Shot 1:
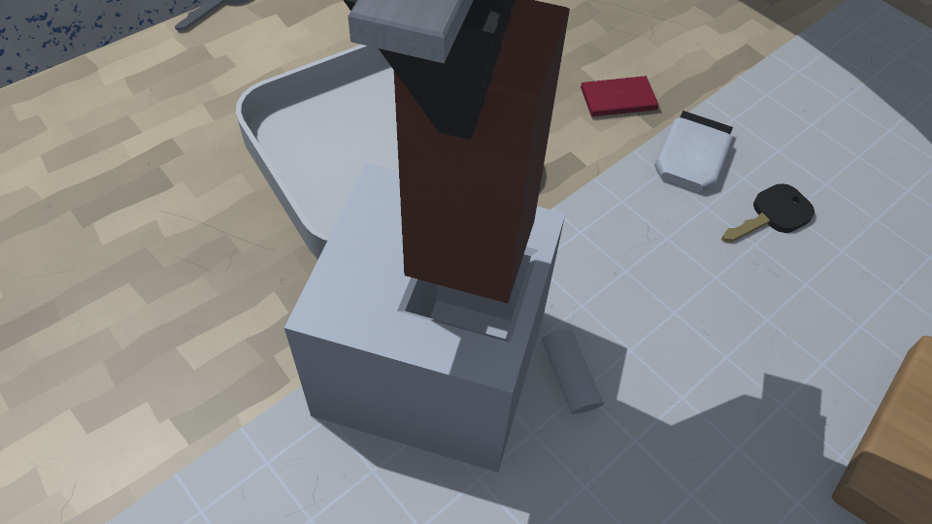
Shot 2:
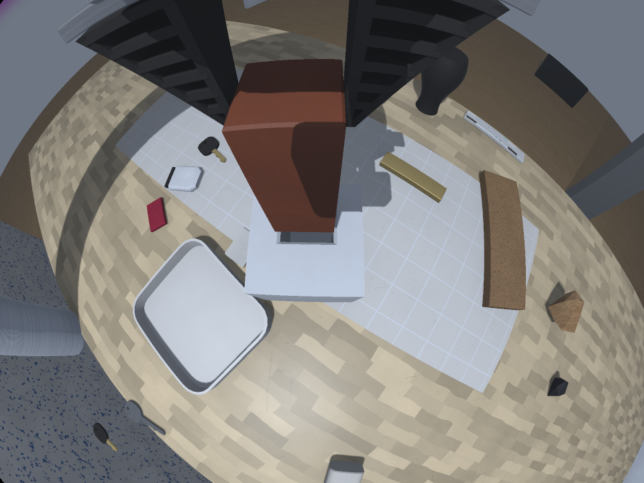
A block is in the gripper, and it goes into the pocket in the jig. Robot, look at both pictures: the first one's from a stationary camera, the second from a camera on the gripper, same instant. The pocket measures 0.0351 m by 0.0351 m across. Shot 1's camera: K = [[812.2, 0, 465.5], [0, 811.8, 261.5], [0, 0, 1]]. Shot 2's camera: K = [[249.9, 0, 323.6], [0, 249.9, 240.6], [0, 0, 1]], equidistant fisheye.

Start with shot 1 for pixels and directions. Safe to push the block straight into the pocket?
Yes. It's lined up and straight, so slide it straight in.

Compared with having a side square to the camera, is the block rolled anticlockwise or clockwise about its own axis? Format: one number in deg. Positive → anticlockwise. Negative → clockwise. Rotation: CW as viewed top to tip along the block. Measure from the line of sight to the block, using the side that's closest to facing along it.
-13
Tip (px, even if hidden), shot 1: [470, 249]
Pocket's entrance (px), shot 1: [469, 279]
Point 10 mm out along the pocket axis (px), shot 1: [471, 263]
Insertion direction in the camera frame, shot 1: [-0.03, 0.57, 0.82]
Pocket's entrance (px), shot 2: [307, 216]
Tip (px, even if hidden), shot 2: [305, 205]
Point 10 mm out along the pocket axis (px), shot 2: [306, 210]
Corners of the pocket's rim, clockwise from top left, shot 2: [283, 192], [333, 193], [333, 241], [279, 241]
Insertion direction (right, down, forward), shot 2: [-0.01, 0.29, 0.96]
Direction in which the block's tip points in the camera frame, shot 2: [0.00, 0.29, 0.96]
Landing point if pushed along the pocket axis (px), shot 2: [307, 216]
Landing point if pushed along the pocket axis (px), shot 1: [469, 278]
